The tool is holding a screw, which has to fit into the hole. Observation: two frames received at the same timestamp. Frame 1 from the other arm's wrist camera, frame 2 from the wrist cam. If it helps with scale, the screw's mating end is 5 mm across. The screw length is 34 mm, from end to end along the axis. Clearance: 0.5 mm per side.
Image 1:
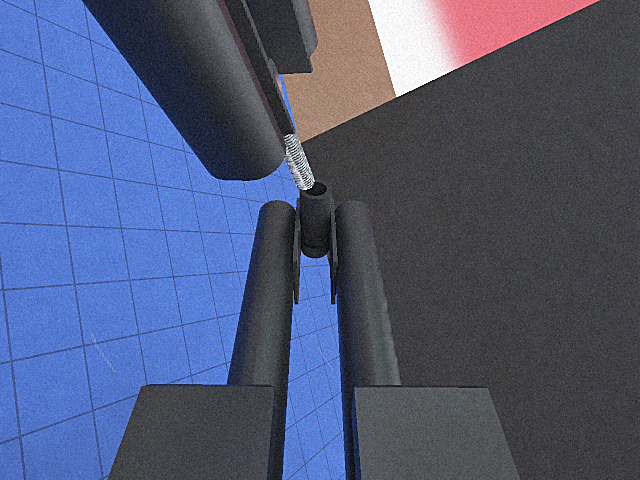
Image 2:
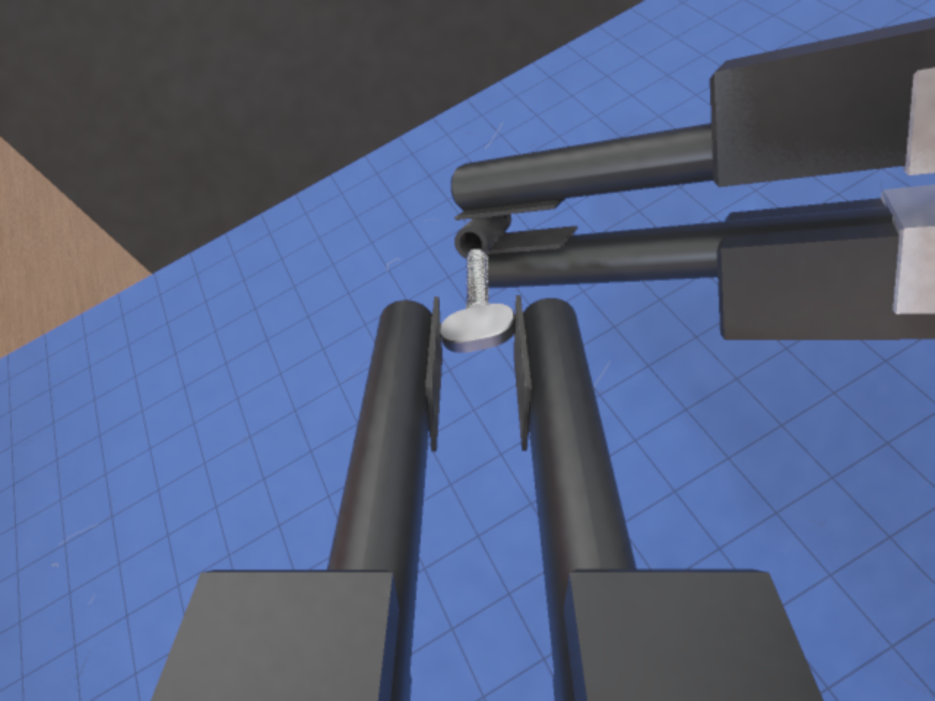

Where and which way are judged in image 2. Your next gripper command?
Tilt the screw's rear end 18 degrees to the left and 10 degrees toward the top of the picture, pivoting on its tip. Shift the screw 3.0 mm to the left and 2.0 mm toward the top of the picture. Then slide it straight in.
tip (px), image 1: [305, 182]
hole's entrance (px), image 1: [315, 188]
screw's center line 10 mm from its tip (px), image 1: [294, 157]
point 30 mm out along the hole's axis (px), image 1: [316, 76]
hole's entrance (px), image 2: [470, 243]
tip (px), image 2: [477, 257]
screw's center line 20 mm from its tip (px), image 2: [477, 304]
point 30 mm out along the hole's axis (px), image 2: [423, 288]
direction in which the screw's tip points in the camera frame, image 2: [0.02, -0.62, 0.78]
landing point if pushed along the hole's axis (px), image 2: [481, 252]
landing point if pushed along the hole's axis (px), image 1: [305, 194]
